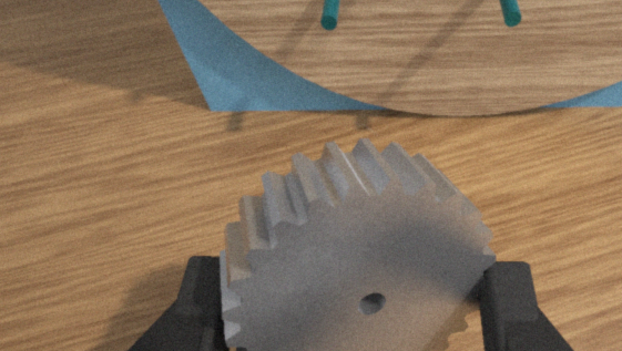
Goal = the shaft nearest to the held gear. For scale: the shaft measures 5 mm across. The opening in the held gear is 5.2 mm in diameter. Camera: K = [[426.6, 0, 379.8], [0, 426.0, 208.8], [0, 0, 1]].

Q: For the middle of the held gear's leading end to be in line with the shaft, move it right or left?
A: Left
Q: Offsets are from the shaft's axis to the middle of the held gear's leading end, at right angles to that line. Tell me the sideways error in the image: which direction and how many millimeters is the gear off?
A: Right, 10.8 mm
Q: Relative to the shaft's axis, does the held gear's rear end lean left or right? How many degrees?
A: Right, 16.0°
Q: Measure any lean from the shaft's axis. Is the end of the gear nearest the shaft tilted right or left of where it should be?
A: left
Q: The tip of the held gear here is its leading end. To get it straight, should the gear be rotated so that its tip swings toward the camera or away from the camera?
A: Toward the camera
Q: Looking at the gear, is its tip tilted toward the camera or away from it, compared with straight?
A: away
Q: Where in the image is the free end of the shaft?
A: [328, 23]
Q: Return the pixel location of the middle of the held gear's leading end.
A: [348, 251]
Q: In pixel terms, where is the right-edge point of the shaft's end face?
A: [337, 24]
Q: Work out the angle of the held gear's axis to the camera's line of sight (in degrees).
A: 40.6°
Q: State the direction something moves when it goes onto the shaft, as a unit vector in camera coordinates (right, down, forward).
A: [0.02, -0.83, 0.56]
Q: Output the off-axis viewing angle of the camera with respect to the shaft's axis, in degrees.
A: 33.1°
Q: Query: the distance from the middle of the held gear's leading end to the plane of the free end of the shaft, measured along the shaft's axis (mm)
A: 77.5 mm
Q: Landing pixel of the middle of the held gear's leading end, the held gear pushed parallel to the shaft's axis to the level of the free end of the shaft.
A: [363, 30]
